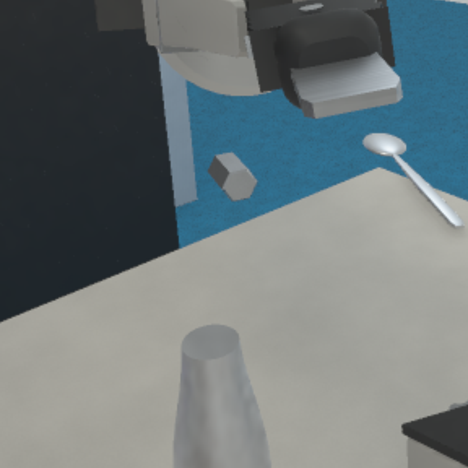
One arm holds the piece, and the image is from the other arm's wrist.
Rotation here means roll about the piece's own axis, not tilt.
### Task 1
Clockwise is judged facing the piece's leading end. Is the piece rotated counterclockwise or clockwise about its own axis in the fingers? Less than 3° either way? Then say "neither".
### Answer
counterclockwise
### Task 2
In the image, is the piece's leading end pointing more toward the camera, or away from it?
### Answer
toward
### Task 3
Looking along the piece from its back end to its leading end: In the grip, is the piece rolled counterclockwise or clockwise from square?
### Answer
clockwise
